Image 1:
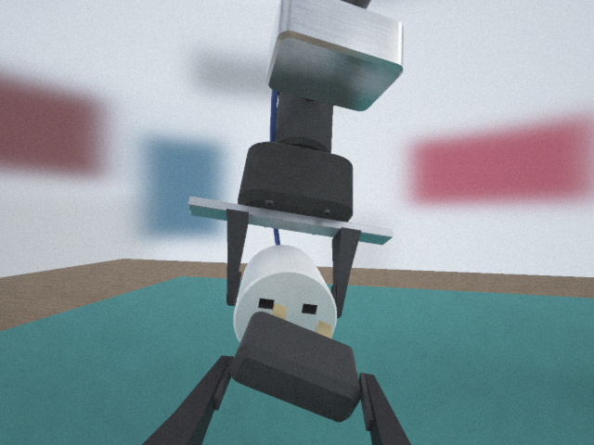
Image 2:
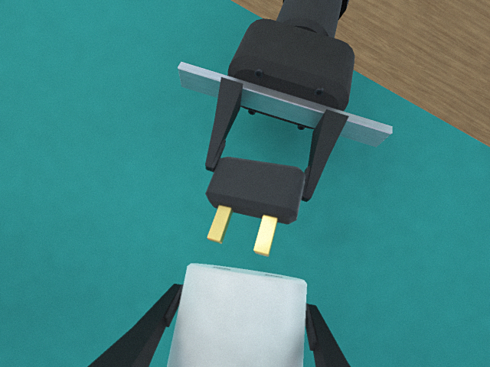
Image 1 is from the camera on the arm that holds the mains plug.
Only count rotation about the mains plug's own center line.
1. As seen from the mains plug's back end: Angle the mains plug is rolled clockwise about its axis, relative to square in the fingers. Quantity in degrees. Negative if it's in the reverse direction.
17
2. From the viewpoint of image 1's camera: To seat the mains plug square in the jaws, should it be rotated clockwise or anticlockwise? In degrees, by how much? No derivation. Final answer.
17° anticlockwise
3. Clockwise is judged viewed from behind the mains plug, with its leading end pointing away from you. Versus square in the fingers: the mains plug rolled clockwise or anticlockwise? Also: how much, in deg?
17° clockwise
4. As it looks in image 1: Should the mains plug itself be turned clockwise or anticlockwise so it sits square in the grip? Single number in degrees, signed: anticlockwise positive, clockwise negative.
17
